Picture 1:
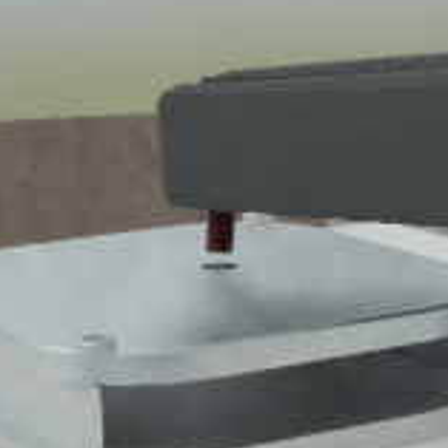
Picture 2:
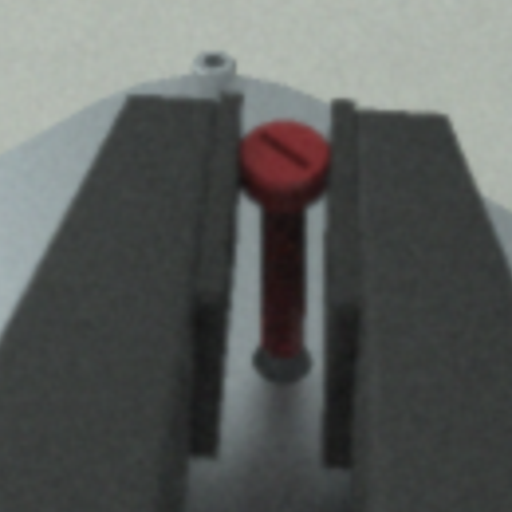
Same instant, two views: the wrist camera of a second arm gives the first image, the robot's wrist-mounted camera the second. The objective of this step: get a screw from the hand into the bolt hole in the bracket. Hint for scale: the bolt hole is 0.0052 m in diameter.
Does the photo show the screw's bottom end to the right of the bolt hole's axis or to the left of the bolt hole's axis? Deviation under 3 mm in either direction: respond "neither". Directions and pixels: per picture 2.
neither
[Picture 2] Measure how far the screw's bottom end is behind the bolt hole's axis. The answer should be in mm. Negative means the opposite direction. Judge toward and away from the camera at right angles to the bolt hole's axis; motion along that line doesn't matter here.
0.0
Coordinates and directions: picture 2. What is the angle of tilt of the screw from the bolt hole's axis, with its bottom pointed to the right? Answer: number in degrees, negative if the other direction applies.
1.4
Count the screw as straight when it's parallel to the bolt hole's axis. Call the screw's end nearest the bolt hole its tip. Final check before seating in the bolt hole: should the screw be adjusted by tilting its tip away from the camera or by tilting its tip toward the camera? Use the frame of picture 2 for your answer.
It should be adjusted by tilting its tip 6.5° toward the camera.
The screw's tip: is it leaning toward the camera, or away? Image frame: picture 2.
away
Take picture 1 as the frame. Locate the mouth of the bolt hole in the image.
(219, 266)
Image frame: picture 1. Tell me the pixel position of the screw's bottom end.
(218, 250)
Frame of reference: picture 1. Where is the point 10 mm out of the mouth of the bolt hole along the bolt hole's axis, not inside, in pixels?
(216, 192)
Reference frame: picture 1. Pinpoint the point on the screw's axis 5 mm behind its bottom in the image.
(221, 214)
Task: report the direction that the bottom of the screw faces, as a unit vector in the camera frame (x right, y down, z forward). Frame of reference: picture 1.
[-0.06, 0.92, 0.40]
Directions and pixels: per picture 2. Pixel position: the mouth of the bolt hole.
(282, 360)
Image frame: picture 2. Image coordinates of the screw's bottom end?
(282, 341)
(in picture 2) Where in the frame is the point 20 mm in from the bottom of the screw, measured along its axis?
(284, 162)
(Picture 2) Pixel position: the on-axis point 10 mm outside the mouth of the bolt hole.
(286, 265)
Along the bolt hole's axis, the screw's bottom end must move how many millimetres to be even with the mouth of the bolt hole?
2.1 mm
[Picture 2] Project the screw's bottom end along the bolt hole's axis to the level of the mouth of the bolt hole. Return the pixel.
(281, 360)
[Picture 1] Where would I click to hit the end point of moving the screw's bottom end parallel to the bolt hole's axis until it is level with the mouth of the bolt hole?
(219, 266)
